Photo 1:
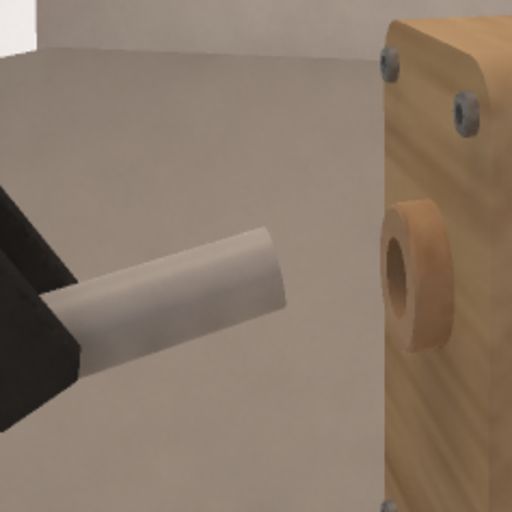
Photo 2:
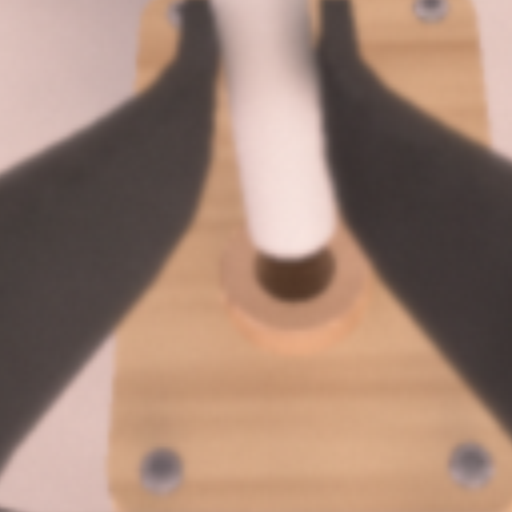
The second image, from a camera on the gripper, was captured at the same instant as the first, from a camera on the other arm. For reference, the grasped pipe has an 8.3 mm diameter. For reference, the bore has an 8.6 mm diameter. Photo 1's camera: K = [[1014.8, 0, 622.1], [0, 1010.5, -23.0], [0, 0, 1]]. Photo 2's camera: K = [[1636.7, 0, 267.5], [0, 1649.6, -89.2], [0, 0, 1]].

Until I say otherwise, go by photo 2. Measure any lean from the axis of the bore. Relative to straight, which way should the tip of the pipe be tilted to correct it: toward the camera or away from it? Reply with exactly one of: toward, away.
away

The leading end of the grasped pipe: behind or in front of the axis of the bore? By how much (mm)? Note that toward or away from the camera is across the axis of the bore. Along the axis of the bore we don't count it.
3.0 mm in front

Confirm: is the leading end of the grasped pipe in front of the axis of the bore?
yes

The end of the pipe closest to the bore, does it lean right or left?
It leans right.

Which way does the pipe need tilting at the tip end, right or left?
Left

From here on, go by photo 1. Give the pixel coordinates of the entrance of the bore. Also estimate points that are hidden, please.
[396, 277]

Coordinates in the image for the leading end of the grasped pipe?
[274, 267]

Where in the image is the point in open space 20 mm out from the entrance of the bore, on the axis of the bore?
[191, 309]

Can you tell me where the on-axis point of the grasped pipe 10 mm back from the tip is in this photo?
[167, 302]

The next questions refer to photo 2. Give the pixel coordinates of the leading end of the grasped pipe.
[292, 223]

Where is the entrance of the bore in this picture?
[294, 266]

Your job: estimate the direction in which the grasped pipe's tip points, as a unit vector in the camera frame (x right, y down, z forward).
[0.11, 0.81, 0.58]

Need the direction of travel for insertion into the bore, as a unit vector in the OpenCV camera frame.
[0.04, 0.70, 0.71]

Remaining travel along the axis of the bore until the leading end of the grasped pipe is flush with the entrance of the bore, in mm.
12.3 mm

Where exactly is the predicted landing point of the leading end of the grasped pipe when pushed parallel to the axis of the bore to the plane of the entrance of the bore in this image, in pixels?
[296, 292]

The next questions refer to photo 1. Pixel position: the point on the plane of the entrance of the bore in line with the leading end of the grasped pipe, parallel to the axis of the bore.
[396, 250]

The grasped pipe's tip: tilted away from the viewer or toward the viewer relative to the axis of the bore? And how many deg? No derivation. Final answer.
0°
